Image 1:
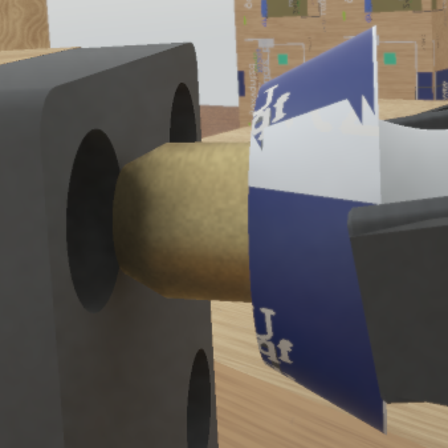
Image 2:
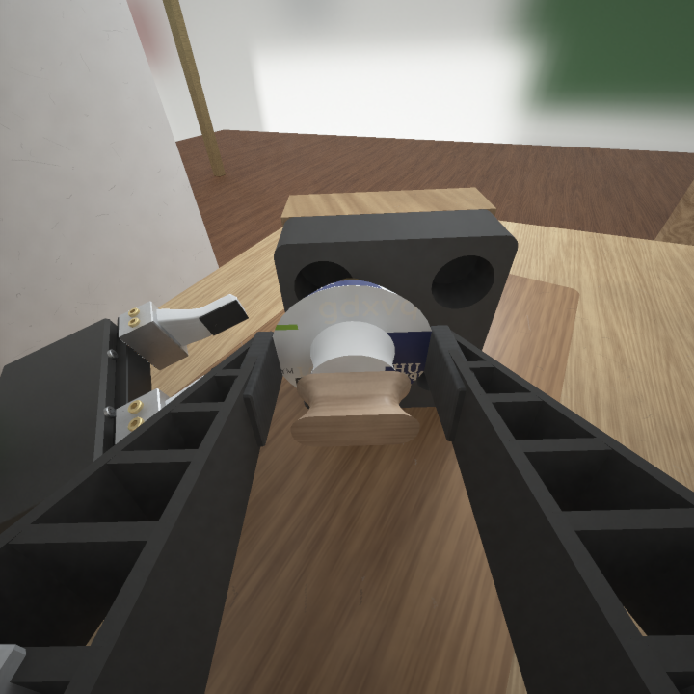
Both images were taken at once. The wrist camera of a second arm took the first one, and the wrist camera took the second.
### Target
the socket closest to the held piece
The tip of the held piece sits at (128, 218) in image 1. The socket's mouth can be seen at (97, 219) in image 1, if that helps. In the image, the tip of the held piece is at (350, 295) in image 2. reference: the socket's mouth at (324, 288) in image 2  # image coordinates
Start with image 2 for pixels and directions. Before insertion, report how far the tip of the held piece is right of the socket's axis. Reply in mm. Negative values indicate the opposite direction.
11.0
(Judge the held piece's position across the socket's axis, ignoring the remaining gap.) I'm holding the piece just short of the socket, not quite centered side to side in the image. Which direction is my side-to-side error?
Rightward.
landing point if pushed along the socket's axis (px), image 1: (120, 218)
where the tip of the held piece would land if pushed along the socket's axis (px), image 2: (350, 293)
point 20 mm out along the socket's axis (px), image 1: (239, 222)
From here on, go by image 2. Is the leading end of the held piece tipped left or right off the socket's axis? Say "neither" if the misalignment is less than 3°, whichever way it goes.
neither
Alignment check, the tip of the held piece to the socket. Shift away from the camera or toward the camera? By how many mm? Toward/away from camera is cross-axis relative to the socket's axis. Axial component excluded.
2.0 mm toward
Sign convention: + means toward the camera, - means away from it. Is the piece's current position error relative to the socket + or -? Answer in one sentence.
The error is -.
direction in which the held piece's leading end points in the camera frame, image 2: [-0.01, -0.68, 0.73]
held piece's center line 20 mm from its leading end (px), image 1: (260, 221)
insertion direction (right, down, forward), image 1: [-0.93, 0.03, 0.36]
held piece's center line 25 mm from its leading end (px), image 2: (351, 333)
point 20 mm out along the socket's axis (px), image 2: (322, 317)
